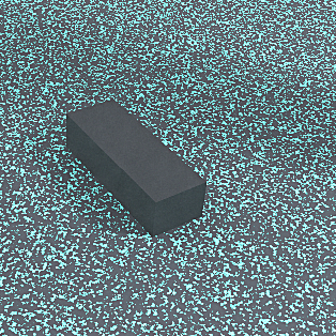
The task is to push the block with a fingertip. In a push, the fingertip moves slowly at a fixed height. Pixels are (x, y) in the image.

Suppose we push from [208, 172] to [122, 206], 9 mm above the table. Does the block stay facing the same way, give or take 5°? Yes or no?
No
